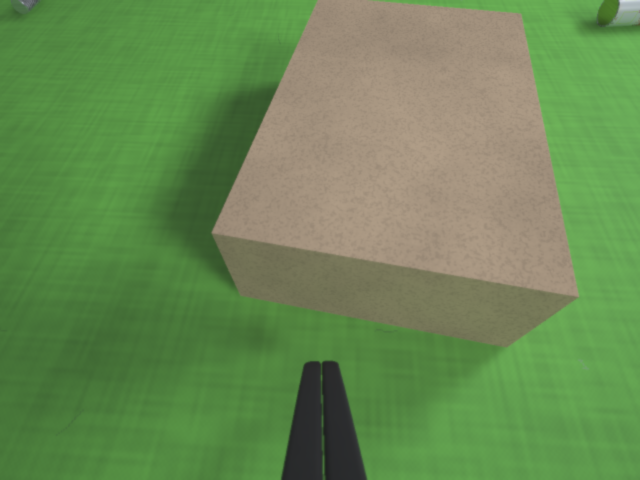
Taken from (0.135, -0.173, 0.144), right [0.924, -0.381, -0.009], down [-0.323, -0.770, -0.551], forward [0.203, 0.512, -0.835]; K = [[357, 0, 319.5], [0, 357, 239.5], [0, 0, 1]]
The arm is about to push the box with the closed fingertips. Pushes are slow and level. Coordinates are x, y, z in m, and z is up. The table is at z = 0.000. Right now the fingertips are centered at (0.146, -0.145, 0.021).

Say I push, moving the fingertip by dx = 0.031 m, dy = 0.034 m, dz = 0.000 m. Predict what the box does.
It slides along with almost no turn.

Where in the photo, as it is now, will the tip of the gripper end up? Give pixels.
(360, 254)

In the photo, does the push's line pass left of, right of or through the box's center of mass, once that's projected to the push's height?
Through it

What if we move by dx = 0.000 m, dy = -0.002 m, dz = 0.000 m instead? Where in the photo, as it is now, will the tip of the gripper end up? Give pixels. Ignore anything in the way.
(323, 373)

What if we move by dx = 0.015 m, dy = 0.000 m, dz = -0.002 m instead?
(362, 351)

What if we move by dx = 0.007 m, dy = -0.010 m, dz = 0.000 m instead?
(352, 386)

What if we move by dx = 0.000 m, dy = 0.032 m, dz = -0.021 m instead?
(293, 308)

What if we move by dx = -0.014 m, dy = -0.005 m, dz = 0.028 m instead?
(276, 379)
